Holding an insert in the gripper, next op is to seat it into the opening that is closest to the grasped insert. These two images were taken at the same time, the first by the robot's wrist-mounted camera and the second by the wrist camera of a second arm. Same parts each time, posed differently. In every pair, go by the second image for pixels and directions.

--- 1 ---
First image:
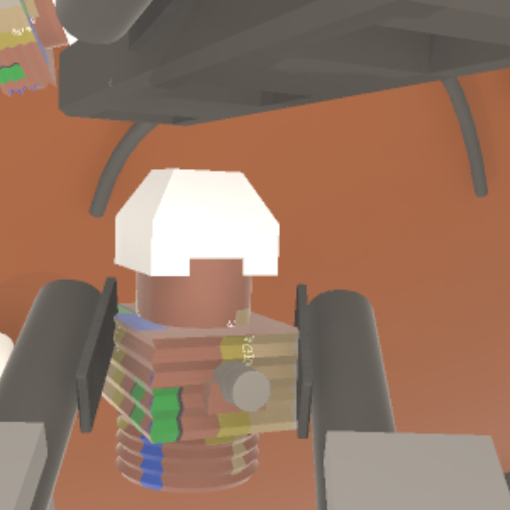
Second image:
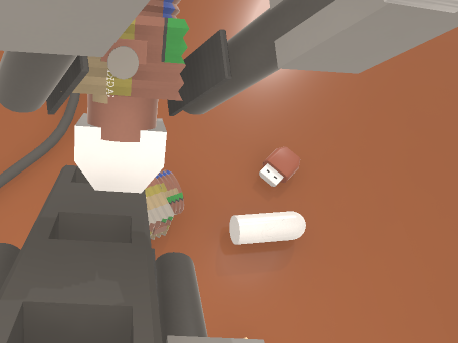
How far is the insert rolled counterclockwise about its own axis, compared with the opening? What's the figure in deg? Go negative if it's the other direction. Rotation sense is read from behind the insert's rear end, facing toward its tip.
-1
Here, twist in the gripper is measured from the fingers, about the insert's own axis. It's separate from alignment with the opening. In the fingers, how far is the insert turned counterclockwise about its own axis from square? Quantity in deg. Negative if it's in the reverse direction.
-24
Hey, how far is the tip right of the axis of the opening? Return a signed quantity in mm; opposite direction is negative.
7
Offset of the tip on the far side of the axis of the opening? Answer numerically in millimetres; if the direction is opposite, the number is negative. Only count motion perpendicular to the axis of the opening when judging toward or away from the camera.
-4
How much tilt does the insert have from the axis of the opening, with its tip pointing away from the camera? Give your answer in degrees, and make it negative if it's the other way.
0
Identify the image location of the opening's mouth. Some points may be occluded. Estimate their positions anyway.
(92, 226)
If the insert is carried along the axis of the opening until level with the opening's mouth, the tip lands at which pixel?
(116, 231)
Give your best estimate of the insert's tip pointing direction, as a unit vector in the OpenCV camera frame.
[-0.07, 0.92, 0.37]

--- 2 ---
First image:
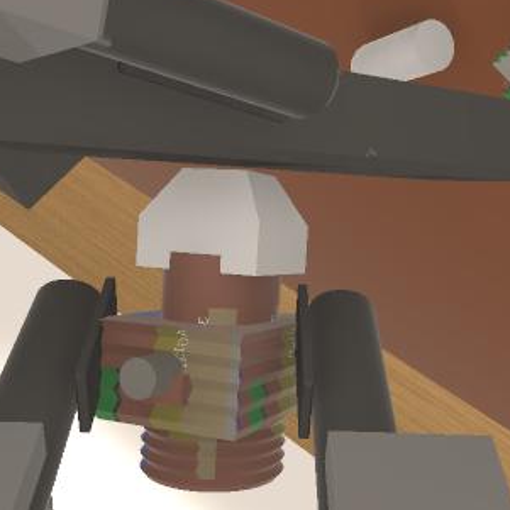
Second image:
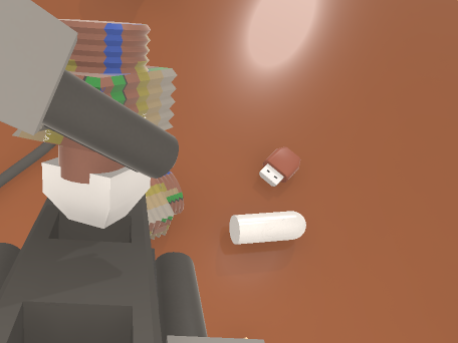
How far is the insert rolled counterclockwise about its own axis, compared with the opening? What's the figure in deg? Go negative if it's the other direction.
-31
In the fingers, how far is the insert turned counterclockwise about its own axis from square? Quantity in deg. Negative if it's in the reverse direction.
24
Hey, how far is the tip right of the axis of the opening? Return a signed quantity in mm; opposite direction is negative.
1
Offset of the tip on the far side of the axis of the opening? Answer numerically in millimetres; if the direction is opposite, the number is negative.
3
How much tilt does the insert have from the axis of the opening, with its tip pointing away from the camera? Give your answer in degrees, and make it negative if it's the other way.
2
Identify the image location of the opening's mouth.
(92, 226)
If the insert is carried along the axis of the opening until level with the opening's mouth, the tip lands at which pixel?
(97, 222)
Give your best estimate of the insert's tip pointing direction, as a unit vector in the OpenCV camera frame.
[-0.06, 0.91, 0.42]

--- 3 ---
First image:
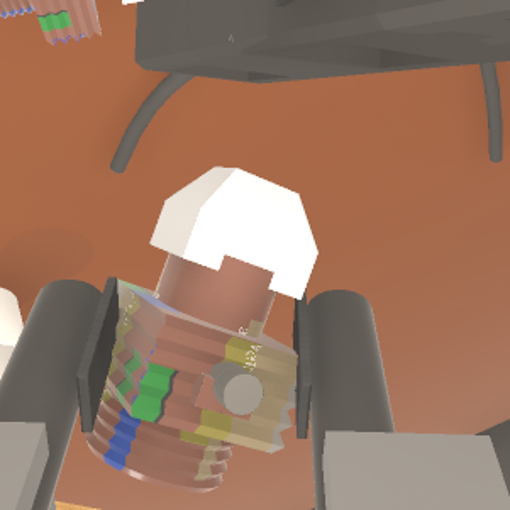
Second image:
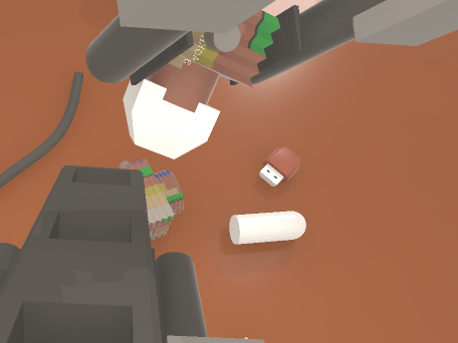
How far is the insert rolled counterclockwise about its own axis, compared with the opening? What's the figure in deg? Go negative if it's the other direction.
7
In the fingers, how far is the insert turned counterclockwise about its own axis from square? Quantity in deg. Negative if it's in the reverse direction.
-22
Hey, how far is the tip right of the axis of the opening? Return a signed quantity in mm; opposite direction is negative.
16
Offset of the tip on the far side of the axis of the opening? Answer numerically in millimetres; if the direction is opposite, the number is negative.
8
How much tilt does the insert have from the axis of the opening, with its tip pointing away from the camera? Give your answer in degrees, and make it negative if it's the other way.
-1
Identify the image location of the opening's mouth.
(92, 226)
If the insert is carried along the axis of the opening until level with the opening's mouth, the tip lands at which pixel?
(145, 220)
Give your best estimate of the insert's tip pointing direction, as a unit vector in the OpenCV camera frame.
[-0.38, 0.87, 0.32]
